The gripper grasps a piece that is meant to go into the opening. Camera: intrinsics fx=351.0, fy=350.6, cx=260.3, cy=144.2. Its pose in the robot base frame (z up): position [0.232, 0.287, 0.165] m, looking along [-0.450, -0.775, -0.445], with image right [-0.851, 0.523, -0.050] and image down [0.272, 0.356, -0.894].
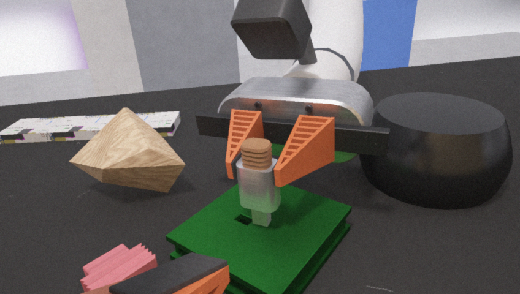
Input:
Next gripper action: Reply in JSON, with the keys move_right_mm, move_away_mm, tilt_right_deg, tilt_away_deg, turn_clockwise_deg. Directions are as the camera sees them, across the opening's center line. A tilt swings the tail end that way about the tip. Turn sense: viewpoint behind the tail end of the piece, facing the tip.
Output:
{"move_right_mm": -10.9, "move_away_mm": 6.1, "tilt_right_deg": 1, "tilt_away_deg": 2, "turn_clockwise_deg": 13}
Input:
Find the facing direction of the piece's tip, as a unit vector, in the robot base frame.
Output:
[-0.03, -0.03, -1.00]
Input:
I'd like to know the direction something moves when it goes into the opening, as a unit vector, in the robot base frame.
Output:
[0.00, 0.00, -1.00]
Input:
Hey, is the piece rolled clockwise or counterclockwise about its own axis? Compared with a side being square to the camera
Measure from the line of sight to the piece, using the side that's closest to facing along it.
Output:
clockwise
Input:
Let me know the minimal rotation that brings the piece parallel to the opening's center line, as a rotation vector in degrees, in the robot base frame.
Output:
[2, -2, 0]
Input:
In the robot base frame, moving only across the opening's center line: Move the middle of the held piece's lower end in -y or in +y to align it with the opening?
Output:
-y
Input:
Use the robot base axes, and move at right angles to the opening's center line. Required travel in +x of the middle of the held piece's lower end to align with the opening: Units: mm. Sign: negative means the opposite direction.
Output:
7
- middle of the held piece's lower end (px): [262, 222]
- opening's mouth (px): [243, 219]
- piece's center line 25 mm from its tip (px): [259, 188]
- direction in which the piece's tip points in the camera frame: [0.06, 0.87, 0.48]
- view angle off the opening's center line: 52°
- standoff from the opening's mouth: 1 mm
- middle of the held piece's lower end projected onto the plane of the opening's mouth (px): [262, 223]
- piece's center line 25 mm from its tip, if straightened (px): [259, 187]
